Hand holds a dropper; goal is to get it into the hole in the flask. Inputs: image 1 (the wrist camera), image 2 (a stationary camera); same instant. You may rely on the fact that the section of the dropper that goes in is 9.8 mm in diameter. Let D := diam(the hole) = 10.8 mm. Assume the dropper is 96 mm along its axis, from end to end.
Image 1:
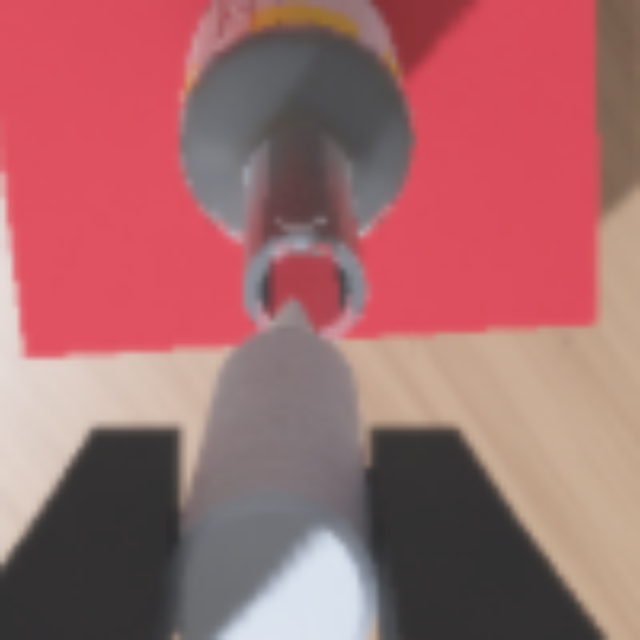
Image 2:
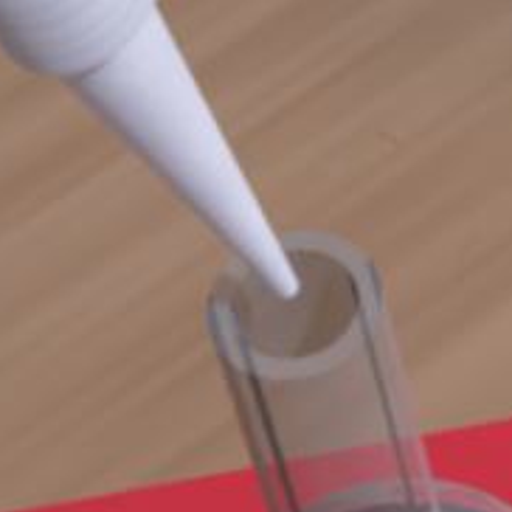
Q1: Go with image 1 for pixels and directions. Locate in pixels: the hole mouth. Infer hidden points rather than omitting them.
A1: (304, 291)
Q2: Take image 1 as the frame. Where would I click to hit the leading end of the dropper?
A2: (292, 307)
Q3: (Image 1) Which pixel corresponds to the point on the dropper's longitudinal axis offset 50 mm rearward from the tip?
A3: (284, 413)
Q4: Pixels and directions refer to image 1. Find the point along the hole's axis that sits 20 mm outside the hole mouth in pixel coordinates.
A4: (309, 360)
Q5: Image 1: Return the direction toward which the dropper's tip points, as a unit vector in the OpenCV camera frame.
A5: [0.05, -0.09, 0.99]
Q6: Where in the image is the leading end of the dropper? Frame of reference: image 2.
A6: (287, 288)
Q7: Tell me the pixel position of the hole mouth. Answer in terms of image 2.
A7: (294, 303)
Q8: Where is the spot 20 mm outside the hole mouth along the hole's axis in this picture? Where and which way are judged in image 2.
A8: (254, 167)
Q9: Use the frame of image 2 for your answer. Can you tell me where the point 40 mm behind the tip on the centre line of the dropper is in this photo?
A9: (96, 28)
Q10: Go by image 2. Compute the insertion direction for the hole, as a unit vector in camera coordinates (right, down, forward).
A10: [0.08, 0.62, 0.78]
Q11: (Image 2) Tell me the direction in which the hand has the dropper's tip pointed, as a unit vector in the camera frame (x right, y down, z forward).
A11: [0.27, 0.56, 0.78]
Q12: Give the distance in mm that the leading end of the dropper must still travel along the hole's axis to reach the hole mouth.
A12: 4.7 mm
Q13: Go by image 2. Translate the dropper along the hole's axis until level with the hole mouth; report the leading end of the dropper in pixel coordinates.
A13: (296, 318)
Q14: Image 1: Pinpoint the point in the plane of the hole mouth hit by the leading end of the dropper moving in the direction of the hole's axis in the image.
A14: (292, 292)
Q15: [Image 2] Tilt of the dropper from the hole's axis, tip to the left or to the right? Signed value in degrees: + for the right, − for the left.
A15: +12
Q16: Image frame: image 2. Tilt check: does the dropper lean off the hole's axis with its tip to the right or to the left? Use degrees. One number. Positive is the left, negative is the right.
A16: -12
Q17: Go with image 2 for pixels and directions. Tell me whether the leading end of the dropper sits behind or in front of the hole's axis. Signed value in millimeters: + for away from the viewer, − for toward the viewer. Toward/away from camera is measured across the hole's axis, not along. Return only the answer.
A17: -1.5
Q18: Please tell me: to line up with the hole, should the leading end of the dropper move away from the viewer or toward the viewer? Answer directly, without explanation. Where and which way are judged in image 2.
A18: Away
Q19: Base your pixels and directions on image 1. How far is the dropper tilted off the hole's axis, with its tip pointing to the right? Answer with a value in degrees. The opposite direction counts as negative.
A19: +1
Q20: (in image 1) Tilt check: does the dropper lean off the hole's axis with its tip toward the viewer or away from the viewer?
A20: Away
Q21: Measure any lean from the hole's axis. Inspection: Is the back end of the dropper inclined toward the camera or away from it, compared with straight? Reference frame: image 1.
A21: The back end is inclined 12° toward the camera.
